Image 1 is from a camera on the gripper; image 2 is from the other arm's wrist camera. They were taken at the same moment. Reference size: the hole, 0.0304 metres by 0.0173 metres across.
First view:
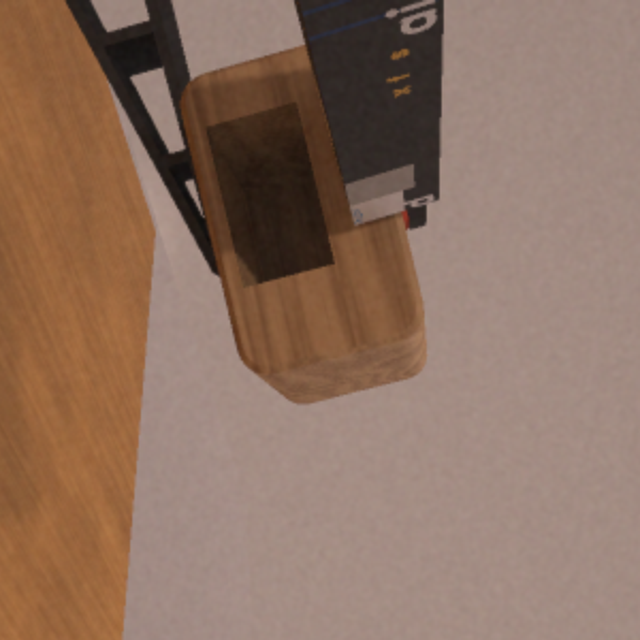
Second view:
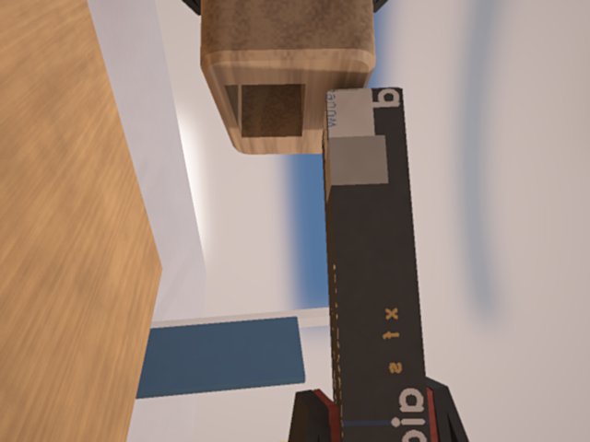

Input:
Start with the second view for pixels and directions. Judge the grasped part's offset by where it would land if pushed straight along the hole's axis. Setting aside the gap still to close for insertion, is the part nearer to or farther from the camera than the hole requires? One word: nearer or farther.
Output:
nearer

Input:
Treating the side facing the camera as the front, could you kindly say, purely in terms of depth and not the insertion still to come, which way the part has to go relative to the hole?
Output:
Toward the back

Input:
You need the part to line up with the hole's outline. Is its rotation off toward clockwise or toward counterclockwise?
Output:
It's off toward counterclockwise.

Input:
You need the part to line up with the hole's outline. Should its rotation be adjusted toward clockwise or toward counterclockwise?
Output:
It should be adjusted toward clockwise.

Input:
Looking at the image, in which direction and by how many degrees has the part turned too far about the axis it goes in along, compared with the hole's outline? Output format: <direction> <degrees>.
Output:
counterclockwise 2

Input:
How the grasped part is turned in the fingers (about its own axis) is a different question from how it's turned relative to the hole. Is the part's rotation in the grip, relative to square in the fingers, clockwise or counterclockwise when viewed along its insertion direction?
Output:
Counterclockwise

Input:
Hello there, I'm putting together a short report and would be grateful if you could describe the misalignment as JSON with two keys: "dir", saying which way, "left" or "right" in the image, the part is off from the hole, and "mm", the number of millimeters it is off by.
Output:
{"dir": "right", "mm": 21.1}
